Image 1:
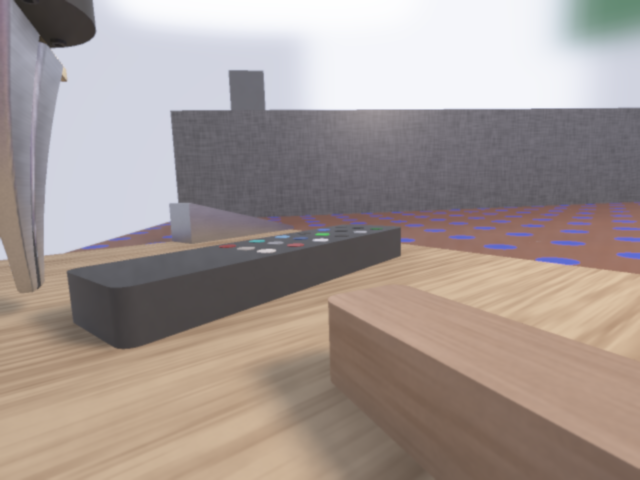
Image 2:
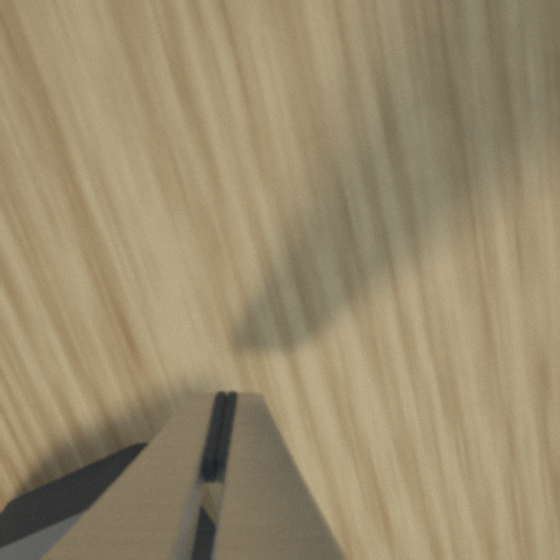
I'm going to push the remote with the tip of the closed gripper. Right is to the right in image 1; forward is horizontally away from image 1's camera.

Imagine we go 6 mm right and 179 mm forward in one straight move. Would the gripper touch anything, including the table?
Yes
